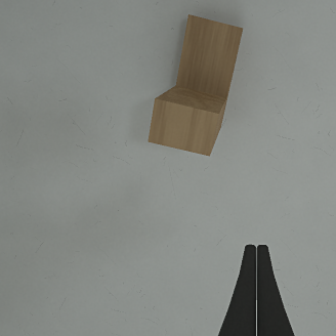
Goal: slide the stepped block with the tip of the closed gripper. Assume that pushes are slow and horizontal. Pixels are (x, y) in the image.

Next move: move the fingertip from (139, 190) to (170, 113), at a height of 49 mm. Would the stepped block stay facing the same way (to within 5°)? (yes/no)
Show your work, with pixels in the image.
In the image, it goes mostly up.
The center of mass is at (198, 96). Projected to the push's height, it's at (191, 103).
The push's line passes left of the center of mass.
Pushing up, left of the center of mass, turns it clockwise.
Answer: no
